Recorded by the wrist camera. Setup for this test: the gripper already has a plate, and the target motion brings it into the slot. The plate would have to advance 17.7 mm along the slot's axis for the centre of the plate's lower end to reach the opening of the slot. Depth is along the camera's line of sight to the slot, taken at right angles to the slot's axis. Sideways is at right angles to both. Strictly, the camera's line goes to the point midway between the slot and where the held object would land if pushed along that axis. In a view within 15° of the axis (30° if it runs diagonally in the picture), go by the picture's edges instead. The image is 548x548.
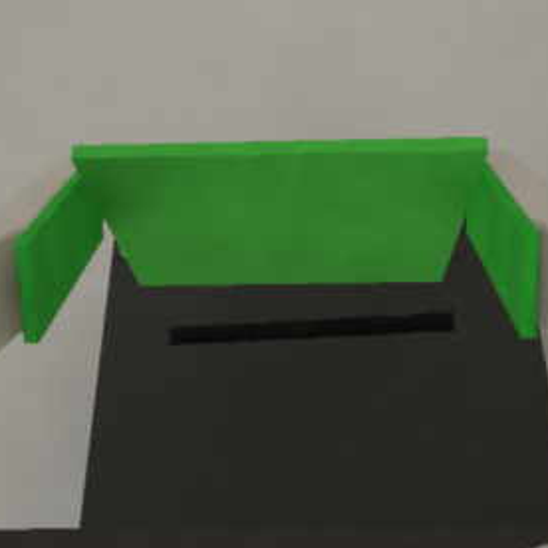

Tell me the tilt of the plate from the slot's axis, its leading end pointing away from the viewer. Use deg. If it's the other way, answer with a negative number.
+4
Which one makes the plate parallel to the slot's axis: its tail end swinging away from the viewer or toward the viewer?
Away
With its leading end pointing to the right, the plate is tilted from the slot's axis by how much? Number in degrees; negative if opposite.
-7
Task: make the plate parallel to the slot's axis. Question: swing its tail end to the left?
Yes
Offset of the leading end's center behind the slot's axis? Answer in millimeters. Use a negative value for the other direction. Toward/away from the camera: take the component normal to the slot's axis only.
+5
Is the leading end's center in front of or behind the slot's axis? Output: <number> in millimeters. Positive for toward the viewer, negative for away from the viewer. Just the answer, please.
-5
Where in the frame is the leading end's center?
(289, 278)
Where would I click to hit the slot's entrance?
(307, 328)
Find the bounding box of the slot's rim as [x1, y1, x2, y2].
[168, 311, 454, 345]
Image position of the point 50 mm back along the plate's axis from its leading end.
(279, 165)
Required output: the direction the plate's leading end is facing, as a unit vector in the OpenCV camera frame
[0.04, 0.56, 0.83]
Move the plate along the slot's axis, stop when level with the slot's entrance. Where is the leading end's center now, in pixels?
(303, 305)
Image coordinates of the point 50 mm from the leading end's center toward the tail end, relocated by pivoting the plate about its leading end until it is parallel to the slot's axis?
(233, 167)
